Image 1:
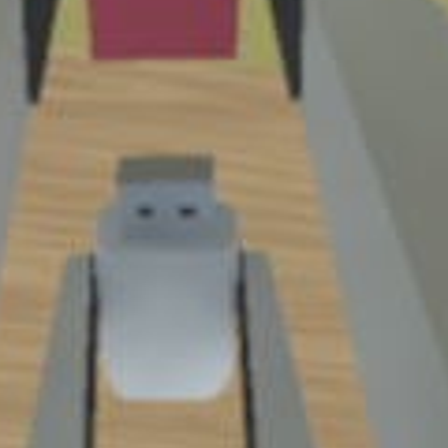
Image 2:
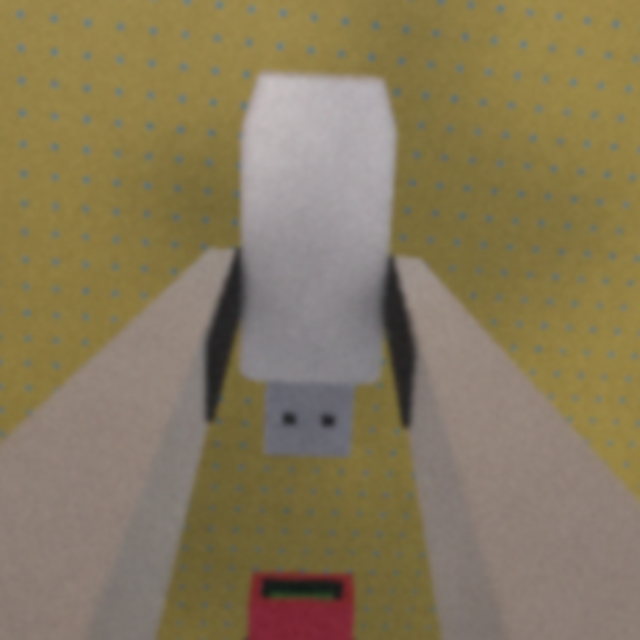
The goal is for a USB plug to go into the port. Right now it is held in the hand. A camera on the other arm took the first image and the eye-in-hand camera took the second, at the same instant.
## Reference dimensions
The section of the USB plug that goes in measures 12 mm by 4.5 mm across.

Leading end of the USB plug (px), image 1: (165, 168)
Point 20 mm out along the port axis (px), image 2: (306, 471)
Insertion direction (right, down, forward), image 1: [0.00, -0.72, -0.69]
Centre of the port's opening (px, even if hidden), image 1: (163, 33)
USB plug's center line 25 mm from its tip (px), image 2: (314, 279)
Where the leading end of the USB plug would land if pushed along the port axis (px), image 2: (302, 588)
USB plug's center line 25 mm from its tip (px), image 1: (167, 283)
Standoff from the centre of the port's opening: 23.6 mm
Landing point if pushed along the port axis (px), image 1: (163, 33)
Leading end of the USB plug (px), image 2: (307, 449)
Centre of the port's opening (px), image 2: (302, 588)
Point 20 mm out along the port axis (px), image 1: (165, 150)
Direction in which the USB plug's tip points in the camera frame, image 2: [-0.06, 0.92, 0.38]
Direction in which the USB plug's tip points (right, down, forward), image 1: [0.00, -0.72, -0.69]
